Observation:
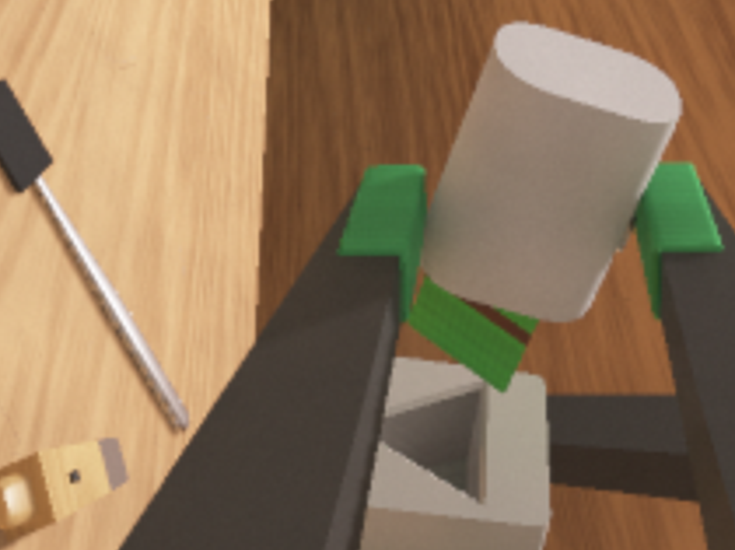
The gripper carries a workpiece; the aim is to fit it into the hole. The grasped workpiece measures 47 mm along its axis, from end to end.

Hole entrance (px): (439, 432)
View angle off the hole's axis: 45 degrees
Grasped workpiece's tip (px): (472, 342)
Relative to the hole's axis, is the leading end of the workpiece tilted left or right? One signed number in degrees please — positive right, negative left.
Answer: -9
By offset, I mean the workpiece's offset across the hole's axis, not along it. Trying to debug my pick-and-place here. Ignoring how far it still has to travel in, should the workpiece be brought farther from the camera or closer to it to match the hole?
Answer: Closer
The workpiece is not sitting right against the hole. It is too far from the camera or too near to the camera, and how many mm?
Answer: Too far from the camera, by 4.9 mm.
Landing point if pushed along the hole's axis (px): (458, 410)
